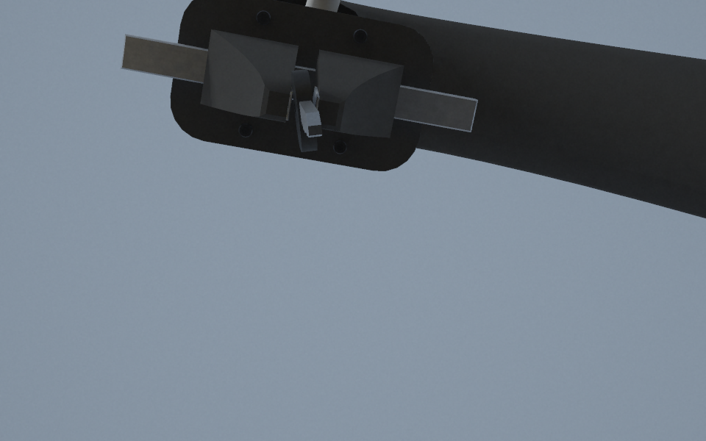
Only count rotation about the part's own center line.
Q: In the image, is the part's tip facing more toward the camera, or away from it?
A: toward
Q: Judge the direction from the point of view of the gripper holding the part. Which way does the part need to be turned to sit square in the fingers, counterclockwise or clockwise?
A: counterclockwise
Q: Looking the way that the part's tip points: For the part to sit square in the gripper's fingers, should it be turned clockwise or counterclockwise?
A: counterclockwise
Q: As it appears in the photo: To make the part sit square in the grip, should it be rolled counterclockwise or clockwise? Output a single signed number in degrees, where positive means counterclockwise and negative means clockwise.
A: -16
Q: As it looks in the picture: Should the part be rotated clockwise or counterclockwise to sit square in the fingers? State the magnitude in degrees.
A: clockwise, 16 deg
